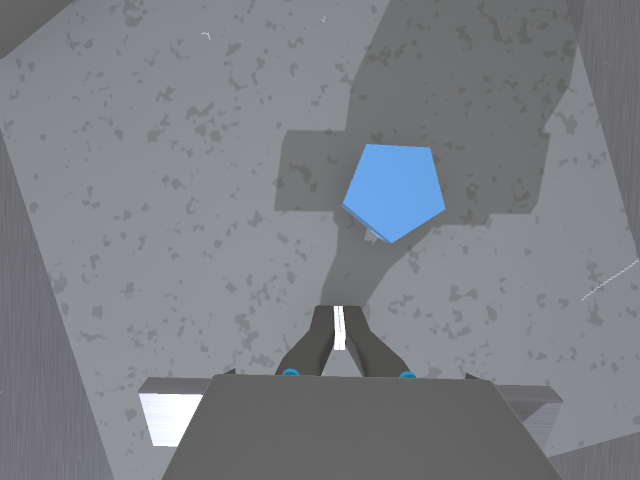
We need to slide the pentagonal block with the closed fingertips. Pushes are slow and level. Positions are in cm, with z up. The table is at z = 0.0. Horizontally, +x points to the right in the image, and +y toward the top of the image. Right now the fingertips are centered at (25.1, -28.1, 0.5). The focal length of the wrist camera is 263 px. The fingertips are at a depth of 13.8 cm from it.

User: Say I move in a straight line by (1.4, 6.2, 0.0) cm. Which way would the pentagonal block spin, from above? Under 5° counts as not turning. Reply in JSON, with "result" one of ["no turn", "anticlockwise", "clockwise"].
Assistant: {"result": "clockwise"}

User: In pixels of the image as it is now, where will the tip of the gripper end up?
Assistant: (364, 195)

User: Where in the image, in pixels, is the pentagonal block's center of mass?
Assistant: (391, 192)
